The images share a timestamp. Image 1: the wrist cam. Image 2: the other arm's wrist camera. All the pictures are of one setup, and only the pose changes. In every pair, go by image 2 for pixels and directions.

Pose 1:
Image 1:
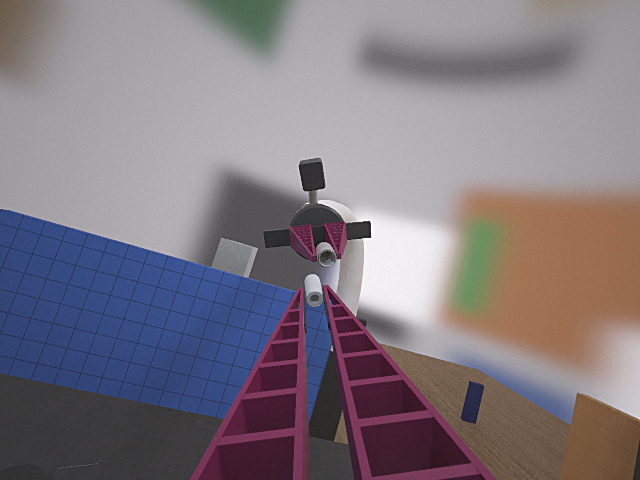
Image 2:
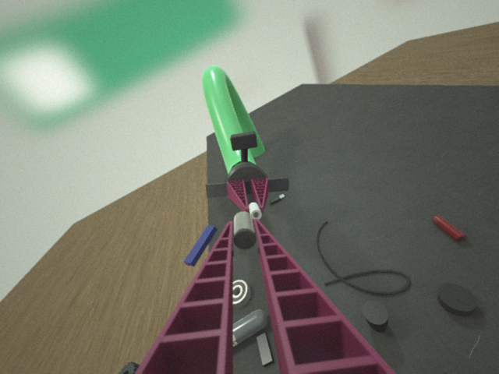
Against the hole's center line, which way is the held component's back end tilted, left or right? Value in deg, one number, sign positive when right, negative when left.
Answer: -2
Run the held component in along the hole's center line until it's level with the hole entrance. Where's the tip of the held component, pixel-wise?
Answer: [259, 227]

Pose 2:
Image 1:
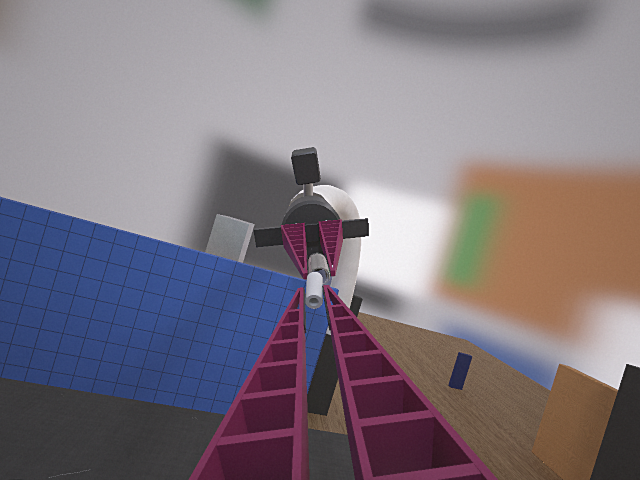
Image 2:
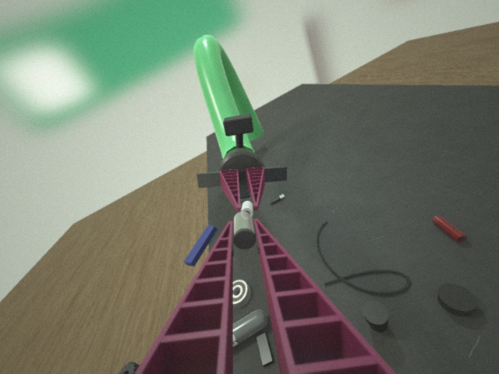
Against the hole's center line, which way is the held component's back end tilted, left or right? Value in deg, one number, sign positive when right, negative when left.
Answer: 4
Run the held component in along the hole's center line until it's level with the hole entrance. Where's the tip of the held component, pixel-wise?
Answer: [247, 216]

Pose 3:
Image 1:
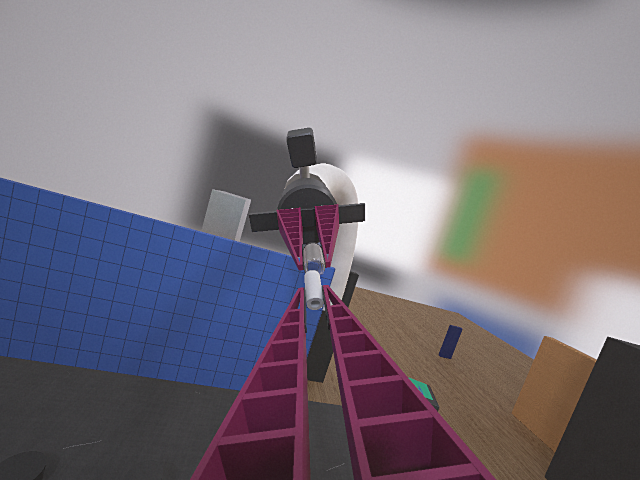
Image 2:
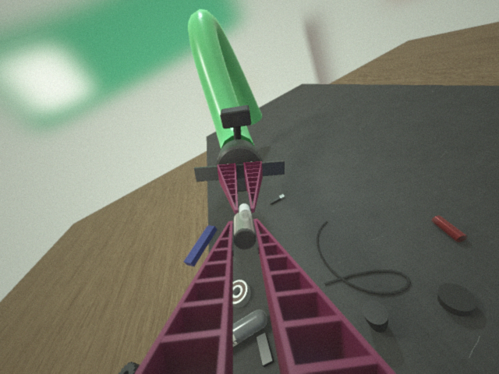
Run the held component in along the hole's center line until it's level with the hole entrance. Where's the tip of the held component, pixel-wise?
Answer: [245, 220]

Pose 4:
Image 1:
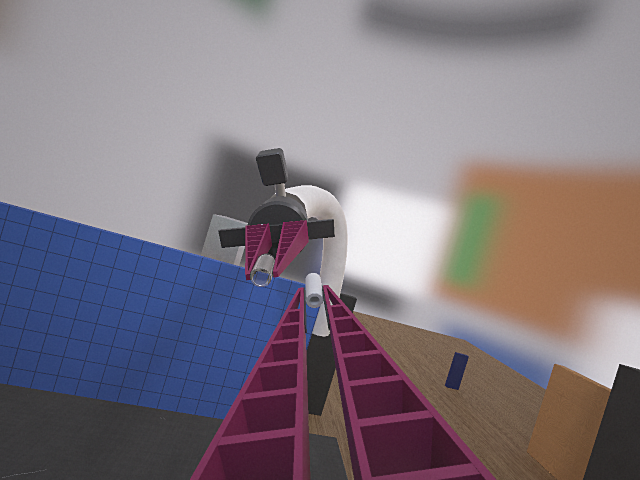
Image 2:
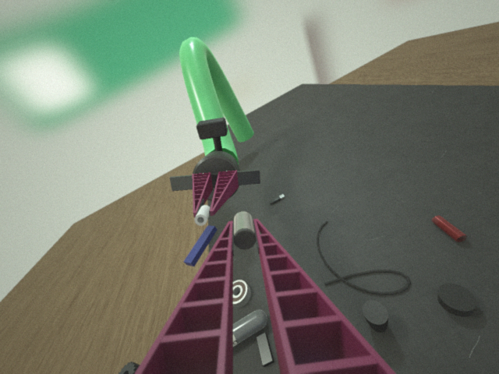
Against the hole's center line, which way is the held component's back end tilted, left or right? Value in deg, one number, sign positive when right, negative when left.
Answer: 2
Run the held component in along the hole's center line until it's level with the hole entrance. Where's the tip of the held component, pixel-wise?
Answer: [198, 225]

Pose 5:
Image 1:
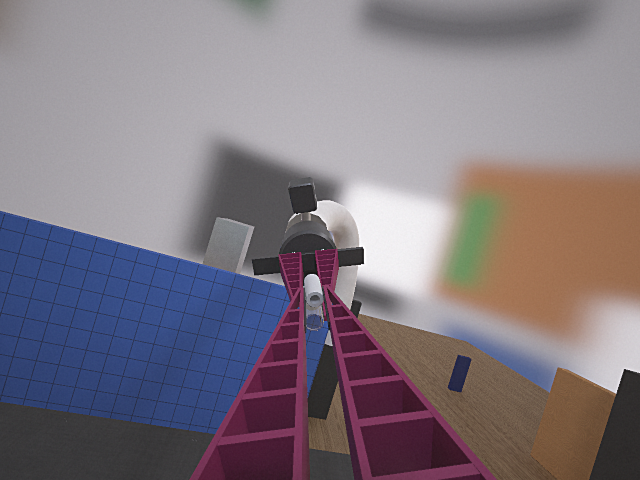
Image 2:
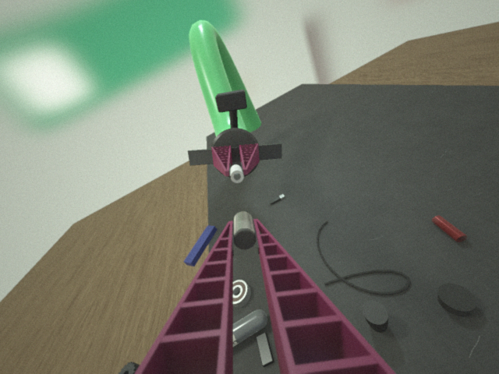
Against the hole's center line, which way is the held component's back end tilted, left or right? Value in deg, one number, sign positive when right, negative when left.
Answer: -2
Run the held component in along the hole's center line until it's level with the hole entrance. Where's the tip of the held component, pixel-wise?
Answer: [237, 178]
